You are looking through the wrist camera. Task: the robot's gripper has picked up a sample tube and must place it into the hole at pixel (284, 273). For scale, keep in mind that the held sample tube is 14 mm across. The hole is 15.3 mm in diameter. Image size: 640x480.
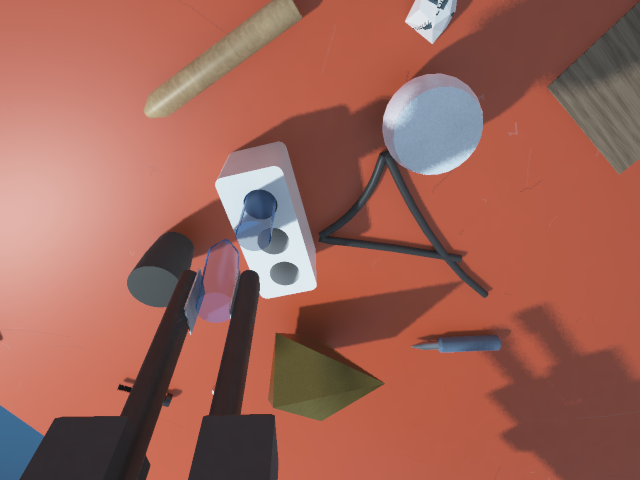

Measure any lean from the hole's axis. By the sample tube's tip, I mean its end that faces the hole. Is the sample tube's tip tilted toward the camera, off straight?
No.

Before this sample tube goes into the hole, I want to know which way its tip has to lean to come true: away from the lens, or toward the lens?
Toward the lens

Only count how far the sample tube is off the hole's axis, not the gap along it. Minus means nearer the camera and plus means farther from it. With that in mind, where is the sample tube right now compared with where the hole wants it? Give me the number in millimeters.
-14.4 mm

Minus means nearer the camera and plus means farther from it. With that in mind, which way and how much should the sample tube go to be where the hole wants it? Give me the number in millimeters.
+14.4 mm

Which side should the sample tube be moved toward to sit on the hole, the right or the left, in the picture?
right

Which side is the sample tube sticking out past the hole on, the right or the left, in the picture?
left

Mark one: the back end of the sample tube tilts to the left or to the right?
right

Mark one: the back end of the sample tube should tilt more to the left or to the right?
left
